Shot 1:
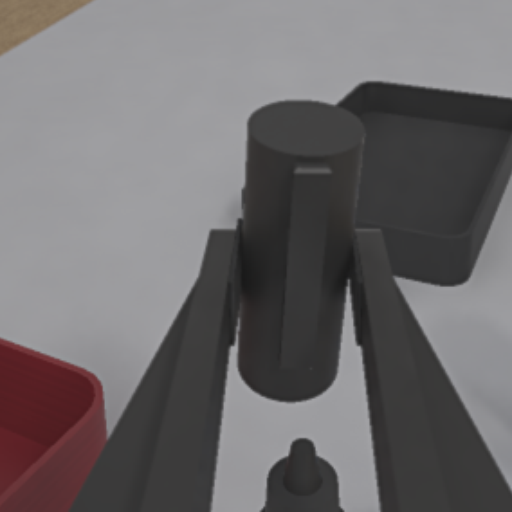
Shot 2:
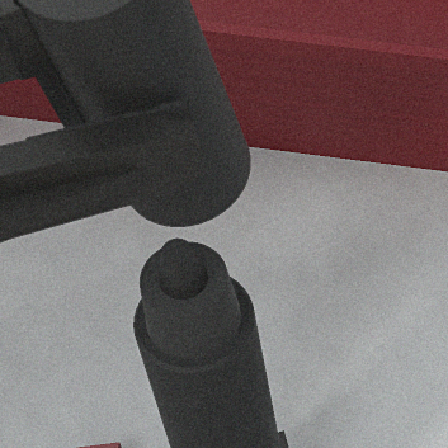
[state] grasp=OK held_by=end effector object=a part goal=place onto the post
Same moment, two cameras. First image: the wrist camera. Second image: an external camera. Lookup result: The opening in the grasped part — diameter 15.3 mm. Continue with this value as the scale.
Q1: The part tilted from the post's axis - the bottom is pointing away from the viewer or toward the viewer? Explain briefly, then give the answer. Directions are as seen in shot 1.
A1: Bottom at [287, 363]
30 mm back along its center line: [298, 227]
If it were straight, that would be at [287, 215]
The difference has a component of 10.2 px toward the viewer
At about 2.83 px/mm, that's 10.2 / 2.83 = 3.6 mm
Its tail end leans asin(3.6 / 30) = 7° that way, so its bottom points away from the viewer
Answer: Away
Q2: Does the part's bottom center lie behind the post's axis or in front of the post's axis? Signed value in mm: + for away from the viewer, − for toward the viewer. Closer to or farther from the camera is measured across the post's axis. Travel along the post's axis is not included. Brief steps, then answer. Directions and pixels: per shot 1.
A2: Shot 1: bottom at [287, 363], post at [302, 446]
Shot 2: bottom at [186, 170], post at [176, 250]
Let g be the gap along the axis, d the offset away from shot 1's camera, and s the offset to the right in shot 1
s ≈ -2.7 mm
In shot 1 it looks 13.7 mm out along the axis: 0.74 g + 0.68 d + 0.01 s = 13.7
In shot 2 it looks 4.1 mm across the axis (right is positive): 1.0 d + 0.01 s = 4.1
Solving: g = 14.8 mm, d = 4.1 mm
Answer: 4.1
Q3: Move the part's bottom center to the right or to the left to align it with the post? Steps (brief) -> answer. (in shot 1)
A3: Bottom at [287, 363], post at [302, 446]
Gap along the axis ≈ 14.8 mm
Pushed straight on, it lands at [287, 430]
Its miss has a component of 14.8 px to the left
Scale that way ≈ 5.4 px/mm
Offset = 14.8 / 5.4 = 2.7 mm
Answer: Right
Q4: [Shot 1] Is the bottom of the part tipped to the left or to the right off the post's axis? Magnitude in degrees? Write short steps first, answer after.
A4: Bottom at [287, 363]
30 mm back along its center line: [298, 227]
If it were straight, that would be at [287, 215]
The difference has a component of 11.2 px to the right
At about 5.94 px/mm, that's 11.2 / 5.94 = 1.9 mm
Its tail end leans asin(1.9 / 30) = 4° that way, so its bottom points to the left
Answer: 4° left
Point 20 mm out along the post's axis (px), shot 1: [303, 354]
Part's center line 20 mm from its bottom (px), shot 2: [149, 92]
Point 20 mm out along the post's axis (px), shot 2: [155, 170]
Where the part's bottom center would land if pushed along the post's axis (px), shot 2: [200, 228]
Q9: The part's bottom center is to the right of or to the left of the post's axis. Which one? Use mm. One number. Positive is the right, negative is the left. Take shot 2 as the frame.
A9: 4.1
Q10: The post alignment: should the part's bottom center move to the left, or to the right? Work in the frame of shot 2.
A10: Left
